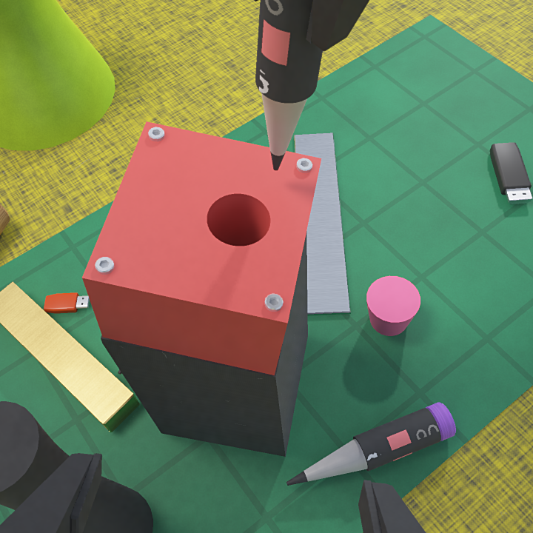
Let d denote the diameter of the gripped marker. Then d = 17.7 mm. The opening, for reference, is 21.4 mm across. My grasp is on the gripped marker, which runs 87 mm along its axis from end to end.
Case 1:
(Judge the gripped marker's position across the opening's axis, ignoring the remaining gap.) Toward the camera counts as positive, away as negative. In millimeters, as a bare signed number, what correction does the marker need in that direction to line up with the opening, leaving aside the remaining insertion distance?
17.2
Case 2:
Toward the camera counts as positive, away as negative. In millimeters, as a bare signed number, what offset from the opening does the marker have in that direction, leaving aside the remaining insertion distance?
-17.2
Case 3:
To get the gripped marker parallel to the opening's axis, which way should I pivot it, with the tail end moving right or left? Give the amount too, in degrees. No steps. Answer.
Right, 1°
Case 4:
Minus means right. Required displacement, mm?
10.5 mm
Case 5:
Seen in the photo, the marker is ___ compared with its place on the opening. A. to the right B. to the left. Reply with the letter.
A
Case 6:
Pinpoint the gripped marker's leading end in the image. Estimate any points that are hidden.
(275, 168)
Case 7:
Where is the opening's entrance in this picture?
(238, 219)
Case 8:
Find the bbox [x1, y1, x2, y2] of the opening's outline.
[206, 193, 270, 246]
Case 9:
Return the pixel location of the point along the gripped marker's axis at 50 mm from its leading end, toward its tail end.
(289, 50)
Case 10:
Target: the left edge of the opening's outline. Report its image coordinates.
(207, 215)
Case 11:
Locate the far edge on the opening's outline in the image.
(242, 193)
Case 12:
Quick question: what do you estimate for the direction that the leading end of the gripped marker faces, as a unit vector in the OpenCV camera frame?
[-0.06, 0.51, 0.86]
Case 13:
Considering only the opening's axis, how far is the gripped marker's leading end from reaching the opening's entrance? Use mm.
7.5 mm
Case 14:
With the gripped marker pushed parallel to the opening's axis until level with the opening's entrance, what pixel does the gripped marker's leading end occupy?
(273, 182)
